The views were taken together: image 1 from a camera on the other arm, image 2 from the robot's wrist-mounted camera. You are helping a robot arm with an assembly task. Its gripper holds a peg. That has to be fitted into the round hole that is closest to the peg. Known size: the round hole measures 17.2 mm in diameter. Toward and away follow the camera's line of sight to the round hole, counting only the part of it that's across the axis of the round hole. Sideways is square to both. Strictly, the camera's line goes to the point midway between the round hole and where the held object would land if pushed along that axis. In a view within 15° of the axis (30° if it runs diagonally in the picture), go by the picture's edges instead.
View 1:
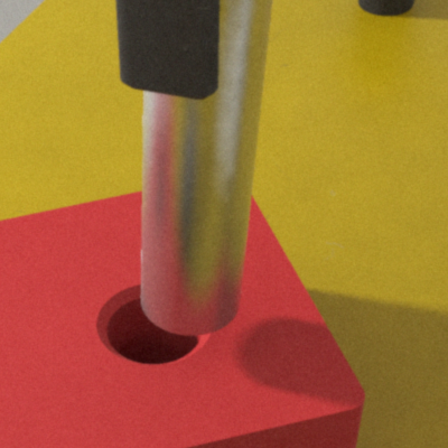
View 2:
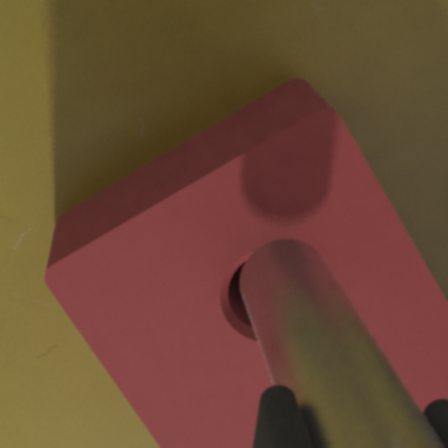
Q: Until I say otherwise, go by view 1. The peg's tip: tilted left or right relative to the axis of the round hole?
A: left
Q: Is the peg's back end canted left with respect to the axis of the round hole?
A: no
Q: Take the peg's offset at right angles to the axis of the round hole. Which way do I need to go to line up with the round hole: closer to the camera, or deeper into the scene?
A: Deeper into the scene.
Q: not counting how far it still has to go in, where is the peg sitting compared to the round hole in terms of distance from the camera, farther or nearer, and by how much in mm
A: nearer, 2.5 mm
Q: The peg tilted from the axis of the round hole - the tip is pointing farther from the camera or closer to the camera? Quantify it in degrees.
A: 1 deg farther
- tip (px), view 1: (190, 299)
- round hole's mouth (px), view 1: (154, 322)
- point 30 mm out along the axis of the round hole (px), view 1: (150, 190)
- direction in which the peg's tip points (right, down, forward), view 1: [0.05, 0.68, 0.73]
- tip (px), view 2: (284, 281)
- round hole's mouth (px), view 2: (272, 295)
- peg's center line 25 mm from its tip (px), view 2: (313, 341)
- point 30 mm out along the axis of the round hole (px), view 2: (301, 374)
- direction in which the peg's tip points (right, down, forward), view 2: [0.01, -0.23, 0.97]
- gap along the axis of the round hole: 8.0 mm
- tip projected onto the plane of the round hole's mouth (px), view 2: (277, 264)
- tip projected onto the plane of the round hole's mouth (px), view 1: (190, 332)
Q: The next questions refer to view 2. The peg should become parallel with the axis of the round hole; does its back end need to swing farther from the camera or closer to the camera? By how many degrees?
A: 2 deg farther
